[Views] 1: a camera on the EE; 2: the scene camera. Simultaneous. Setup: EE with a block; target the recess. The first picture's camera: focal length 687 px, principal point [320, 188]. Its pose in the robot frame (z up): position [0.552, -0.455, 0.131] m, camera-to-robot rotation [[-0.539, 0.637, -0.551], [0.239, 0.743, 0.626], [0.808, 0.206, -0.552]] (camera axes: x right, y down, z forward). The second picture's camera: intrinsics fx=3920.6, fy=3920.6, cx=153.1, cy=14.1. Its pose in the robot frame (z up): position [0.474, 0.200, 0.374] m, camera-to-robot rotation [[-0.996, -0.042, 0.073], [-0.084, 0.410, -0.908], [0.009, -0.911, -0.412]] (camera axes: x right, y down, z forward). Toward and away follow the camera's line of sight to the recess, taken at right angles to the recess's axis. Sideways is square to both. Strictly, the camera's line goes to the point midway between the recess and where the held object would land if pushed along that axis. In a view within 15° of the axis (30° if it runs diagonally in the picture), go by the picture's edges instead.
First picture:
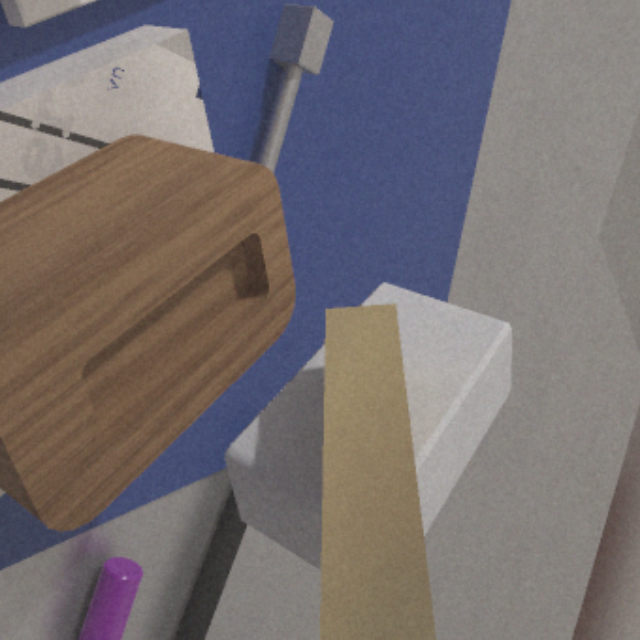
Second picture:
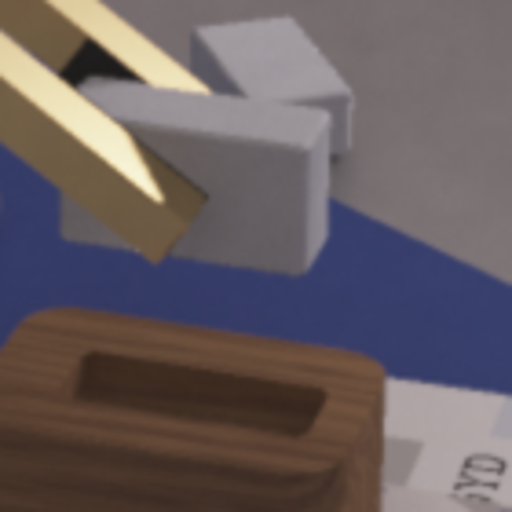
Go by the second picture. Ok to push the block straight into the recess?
Yes. It's lined up and straight, so guide it straight in.
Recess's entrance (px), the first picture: [188, 326]
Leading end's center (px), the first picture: [318, 389]
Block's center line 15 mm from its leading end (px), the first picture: [401, 426]
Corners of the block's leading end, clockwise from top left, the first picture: [381, 283], [386, 343], [241, 517], [223, 451]
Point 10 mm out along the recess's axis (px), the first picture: [229, 345]
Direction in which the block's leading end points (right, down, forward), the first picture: [-0.81, -0.20, 0.55]
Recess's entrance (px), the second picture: [193, 393]
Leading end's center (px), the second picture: [193, 239]
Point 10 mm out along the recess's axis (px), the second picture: [194, 340]
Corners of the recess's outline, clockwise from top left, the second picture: [85, 349], [332, 389], [305, 438], [54, 396]
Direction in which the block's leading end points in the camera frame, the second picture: [-0.01, 0.91, 0.41]
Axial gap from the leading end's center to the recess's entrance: 28.9 mm
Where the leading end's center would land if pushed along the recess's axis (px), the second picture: [191, 394]
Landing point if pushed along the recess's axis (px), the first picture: [188, 329]
